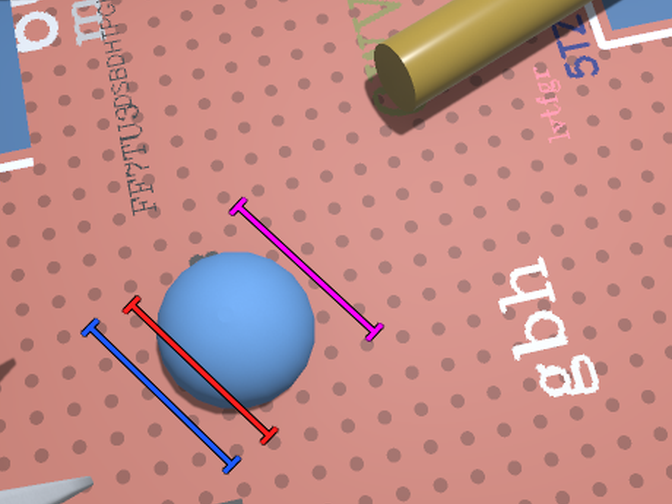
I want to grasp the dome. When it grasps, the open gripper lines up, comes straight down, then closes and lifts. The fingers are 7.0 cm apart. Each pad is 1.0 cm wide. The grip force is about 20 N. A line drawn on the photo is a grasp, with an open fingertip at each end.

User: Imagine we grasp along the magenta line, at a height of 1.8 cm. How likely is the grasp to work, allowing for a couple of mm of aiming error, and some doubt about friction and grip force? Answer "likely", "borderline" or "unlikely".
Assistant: unlikely
